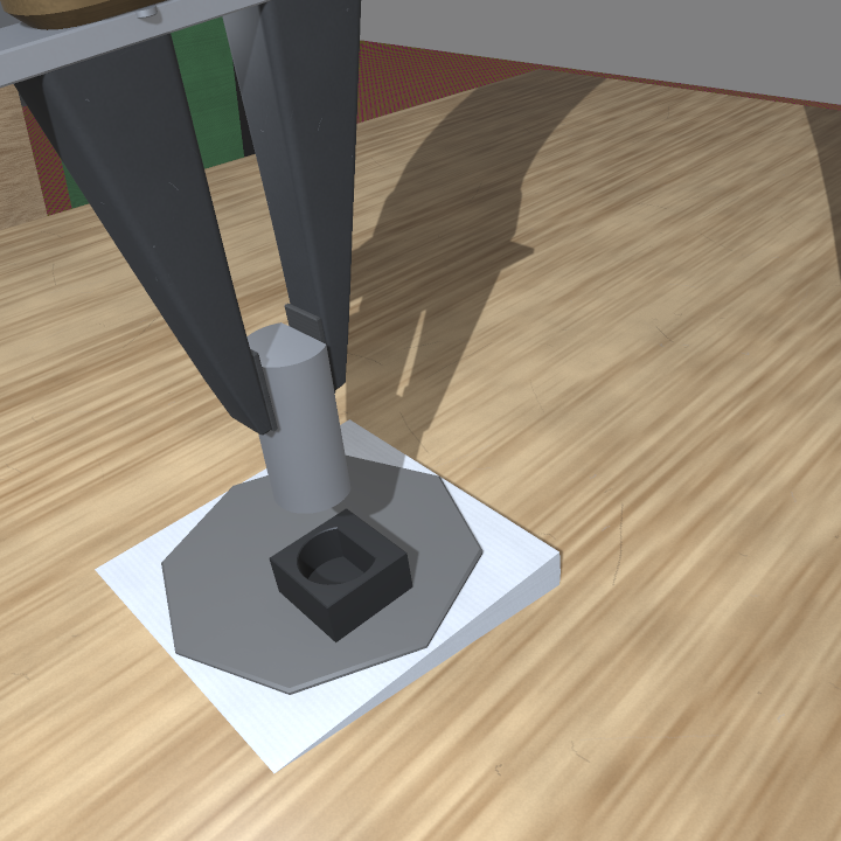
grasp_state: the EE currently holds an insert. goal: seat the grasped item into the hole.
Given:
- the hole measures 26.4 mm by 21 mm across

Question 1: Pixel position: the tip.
x=312, y=487
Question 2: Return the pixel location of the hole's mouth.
x=337, y=554
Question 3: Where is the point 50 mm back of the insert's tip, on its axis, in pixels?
x=284, y=348
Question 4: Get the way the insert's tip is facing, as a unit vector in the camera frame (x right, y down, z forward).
[0.09, 0.81, 0.58]
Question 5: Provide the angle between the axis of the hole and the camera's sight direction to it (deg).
47°
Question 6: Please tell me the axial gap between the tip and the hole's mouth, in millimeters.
30.8 mm
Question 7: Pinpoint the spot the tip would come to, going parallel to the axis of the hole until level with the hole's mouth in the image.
x=330, y=558
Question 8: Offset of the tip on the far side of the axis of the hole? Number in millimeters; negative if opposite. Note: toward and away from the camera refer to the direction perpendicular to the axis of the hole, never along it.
-0.8
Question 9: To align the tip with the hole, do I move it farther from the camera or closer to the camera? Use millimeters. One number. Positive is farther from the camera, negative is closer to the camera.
0.8
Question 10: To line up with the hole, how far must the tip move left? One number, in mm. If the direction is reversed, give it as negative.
-2.5
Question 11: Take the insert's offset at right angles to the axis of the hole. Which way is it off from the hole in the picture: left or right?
Left
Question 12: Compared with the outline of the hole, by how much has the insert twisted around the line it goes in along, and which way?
Anticlockwise, 4°.
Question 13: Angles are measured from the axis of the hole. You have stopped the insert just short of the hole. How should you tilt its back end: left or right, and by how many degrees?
Left, 2°
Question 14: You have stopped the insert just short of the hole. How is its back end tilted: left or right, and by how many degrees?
Right, 2°
